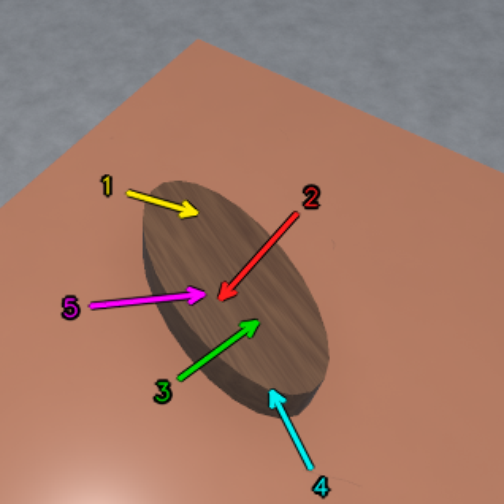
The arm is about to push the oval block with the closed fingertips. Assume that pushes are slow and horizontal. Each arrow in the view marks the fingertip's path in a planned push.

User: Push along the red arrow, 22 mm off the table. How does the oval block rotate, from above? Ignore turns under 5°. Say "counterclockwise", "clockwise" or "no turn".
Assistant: no turn
